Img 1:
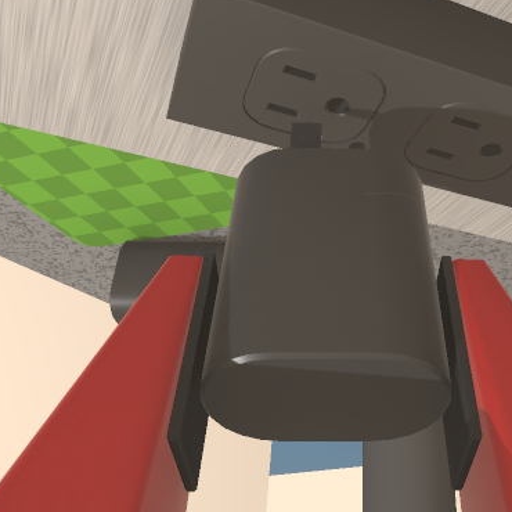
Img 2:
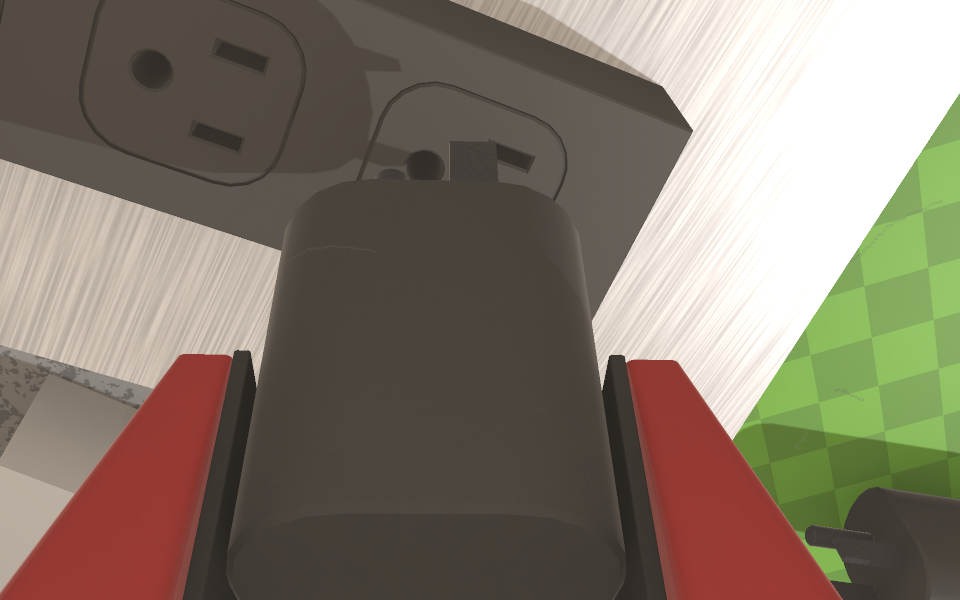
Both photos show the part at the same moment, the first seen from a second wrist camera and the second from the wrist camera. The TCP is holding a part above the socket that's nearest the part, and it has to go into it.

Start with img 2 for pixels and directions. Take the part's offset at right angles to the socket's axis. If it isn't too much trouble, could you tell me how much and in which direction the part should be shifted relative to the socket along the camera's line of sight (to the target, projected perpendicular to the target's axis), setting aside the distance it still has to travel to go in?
4.6 mm away from the camera
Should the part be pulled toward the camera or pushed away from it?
pushed
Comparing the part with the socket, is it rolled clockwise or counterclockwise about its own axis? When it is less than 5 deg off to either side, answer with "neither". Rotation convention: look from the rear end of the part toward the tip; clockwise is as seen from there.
counterclockwise
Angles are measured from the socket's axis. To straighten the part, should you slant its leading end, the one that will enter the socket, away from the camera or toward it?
away
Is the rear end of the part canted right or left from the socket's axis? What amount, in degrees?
left, 2 deg
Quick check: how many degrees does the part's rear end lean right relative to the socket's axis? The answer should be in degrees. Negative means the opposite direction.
-2
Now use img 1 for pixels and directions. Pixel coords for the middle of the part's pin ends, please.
(330, 148)
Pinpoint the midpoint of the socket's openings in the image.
(313, 100)
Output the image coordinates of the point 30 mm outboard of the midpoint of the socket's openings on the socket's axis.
(306, 213)
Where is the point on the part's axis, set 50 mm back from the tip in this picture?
(327, 335)
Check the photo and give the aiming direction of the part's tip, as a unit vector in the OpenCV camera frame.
[-0.02, -0.70, 0.72]
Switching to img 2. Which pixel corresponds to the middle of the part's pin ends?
(433, 181)
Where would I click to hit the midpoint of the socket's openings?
(460, 181)
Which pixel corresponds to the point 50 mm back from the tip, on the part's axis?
(429, 476)
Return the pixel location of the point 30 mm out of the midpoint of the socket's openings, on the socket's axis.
(469, 275)
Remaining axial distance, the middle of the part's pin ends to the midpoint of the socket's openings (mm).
10.1 mm
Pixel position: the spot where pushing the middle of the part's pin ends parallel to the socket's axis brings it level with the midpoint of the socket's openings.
(433, 154)
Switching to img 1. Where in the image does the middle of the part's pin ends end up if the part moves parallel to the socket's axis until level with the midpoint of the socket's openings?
(332, 113)
